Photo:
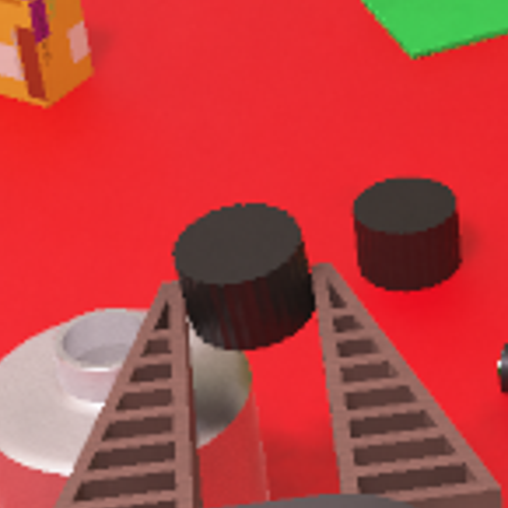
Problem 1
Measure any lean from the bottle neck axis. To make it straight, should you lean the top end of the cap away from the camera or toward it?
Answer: away
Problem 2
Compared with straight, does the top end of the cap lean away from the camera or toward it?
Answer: toward
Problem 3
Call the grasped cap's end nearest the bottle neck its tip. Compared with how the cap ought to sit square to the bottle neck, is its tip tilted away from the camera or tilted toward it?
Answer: Away from the camera
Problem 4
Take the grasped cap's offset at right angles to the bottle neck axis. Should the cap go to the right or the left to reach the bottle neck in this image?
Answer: The left
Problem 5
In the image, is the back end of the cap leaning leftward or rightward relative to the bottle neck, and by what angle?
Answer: Leftward, 5°
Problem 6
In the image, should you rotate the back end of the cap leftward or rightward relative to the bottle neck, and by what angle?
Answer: Rightward, 5°
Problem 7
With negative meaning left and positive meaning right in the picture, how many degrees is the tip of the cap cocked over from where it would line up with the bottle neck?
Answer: 5°
